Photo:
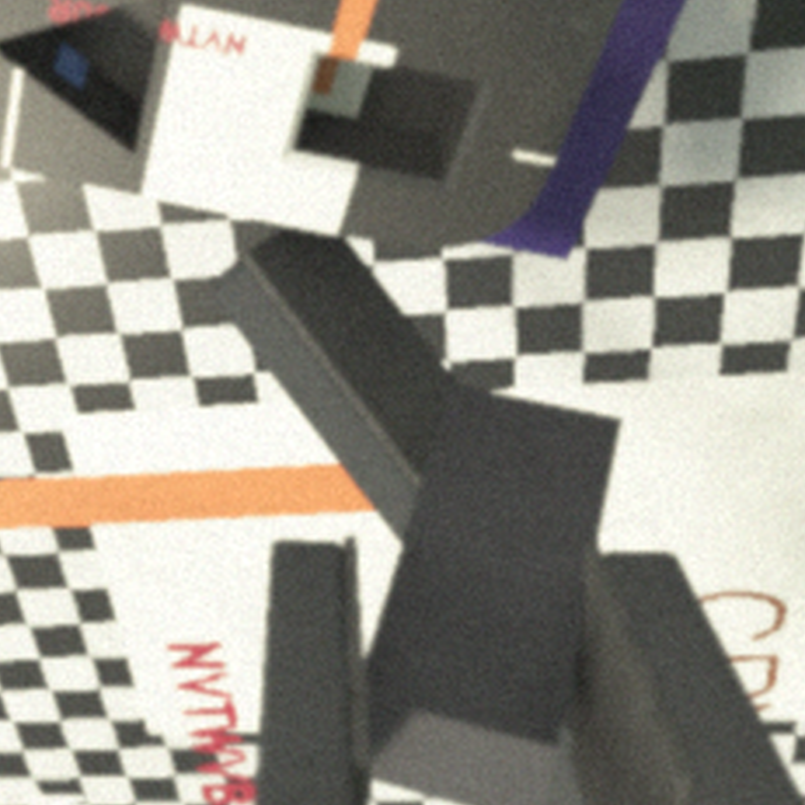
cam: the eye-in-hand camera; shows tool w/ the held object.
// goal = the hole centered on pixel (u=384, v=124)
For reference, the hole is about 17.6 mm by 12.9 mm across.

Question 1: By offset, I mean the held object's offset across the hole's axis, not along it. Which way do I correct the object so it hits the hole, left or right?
left
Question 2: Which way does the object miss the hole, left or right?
right
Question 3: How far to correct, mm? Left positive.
12 mm
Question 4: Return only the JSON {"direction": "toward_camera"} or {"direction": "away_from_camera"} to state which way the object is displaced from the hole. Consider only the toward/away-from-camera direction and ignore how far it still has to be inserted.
{"direction": "away_from_camera"}
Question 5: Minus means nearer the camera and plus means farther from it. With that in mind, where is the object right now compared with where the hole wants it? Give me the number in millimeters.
+26 mm
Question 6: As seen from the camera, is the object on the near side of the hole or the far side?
far
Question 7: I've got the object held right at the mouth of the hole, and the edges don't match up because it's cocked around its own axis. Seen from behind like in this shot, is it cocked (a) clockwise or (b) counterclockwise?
b
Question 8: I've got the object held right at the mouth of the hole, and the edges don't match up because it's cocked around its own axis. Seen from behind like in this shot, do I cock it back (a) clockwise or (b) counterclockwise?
a
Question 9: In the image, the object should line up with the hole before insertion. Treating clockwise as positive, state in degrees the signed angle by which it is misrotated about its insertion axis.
-12.9°
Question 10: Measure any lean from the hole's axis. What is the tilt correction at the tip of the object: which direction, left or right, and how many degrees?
Left, 15.3°
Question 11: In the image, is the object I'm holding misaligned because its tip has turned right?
Yes
